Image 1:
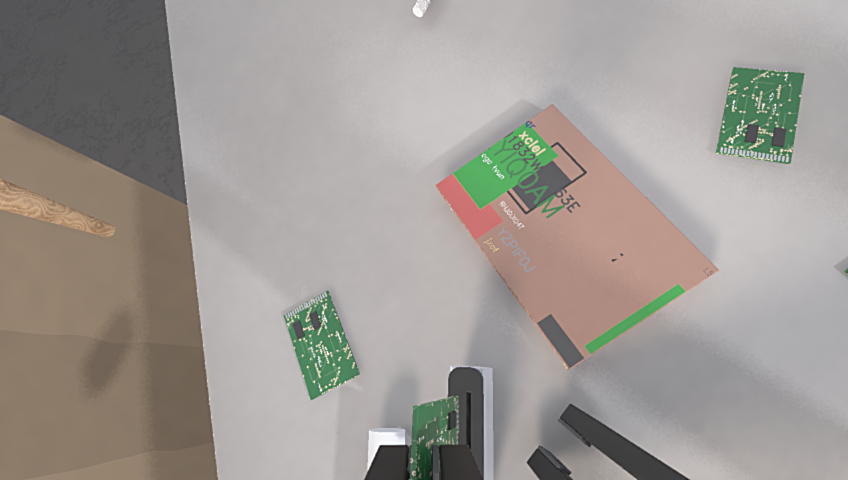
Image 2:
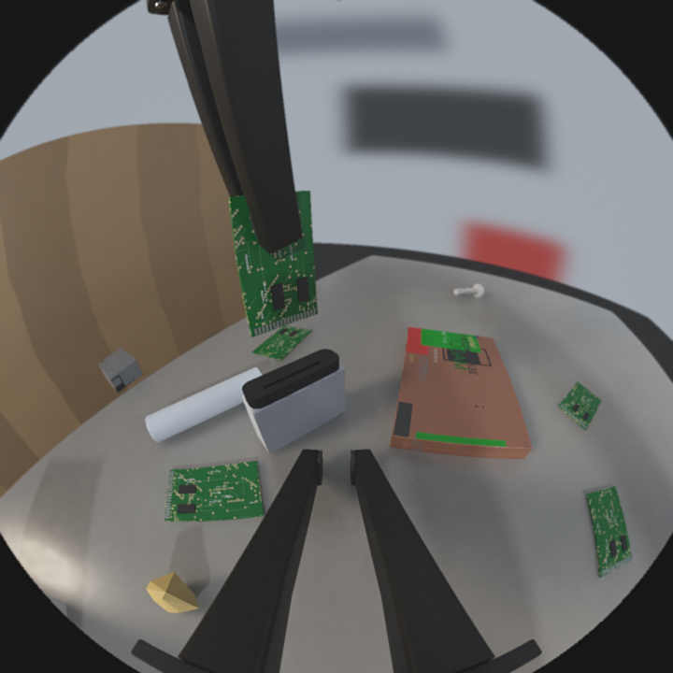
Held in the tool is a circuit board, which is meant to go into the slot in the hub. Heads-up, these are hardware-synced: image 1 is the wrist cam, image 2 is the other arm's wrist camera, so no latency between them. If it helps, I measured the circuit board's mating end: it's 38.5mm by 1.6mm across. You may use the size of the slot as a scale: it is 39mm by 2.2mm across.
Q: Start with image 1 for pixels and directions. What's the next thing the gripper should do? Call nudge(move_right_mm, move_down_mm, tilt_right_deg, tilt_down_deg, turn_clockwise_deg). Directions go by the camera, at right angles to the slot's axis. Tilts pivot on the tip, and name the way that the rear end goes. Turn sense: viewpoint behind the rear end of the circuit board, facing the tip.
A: nudge(0.1, -0.1, 0, 0, 0)
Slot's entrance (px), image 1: x=468, y=434
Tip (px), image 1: x=456, y=444
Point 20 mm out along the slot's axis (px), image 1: x=461, y=440
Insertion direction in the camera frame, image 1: [0.26, 0.31, 0.92]
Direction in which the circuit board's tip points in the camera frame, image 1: [0.26, 0.31, 0.92]
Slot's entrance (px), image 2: x=294, y=373
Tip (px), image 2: x=286, y=324
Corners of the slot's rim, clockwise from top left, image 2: x=263, y=386, x=320, y=360, x=322, y=361, x=265, y=388
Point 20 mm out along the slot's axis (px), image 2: x=289, y=344
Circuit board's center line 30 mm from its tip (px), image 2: x=278, y=267
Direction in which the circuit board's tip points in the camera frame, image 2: [0.03, 0.86, 0.50]
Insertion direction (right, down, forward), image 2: [0.03, 0.86, 0.50]
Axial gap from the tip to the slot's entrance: 32 mm
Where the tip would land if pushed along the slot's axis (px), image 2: x=293, y=373
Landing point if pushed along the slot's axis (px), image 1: x=468, y=434
